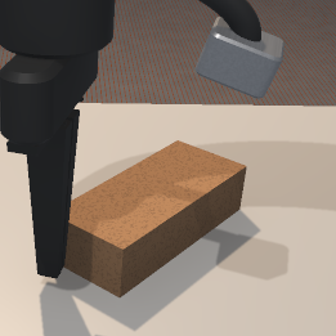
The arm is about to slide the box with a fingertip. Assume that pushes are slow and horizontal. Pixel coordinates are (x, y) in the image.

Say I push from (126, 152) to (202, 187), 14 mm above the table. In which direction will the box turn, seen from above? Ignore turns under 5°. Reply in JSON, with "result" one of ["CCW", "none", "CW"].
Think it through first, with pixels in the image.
In the image, it goes mostly right.
The center of mass is at (151, 211). Projected to the push's height, it's at (151, 216).
The push's line passes above the center of mass.
Pushing right, above the center of mass, turns it clockwise.
Answer: {"result": "CW"}
